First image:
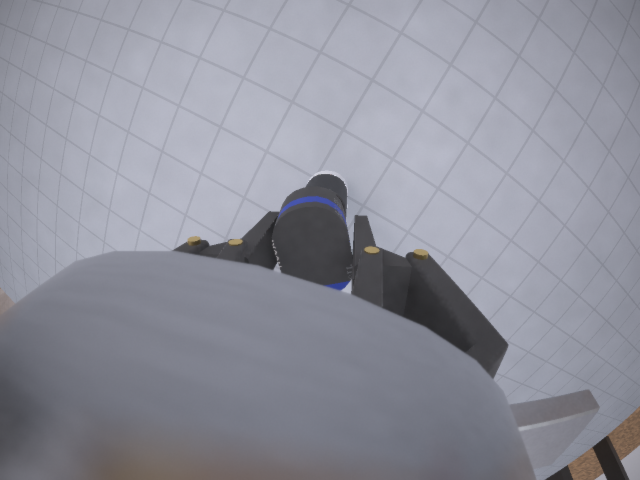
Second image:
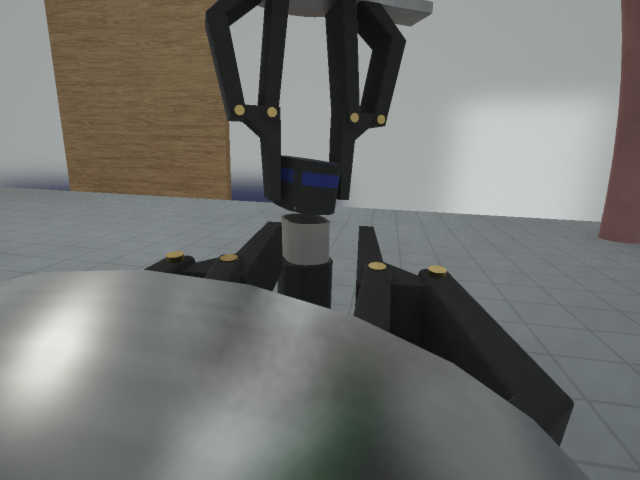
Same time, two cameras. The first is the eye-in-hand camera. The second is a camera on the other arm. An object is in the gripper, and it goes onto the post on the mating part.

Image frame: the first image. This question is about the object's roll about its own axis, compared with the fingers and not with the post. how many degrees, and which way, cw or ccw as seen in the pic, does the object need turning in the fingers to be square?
13° cw

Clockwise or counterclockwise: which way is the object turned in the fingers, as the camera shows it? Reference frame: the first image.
counterclockwise

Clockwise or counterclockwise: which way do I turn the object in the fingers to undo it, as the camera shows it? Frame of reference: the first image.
clockwise

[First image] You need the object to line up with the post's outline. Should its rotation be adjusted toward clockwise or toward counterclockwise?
It should be adjusted toward clockwise.

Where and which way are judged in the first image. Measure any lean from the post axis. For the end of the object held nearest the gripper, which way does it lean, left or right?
right

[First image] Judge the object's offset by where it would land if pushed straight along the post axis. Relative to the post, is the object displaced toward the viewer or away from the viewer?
Toward the viewer
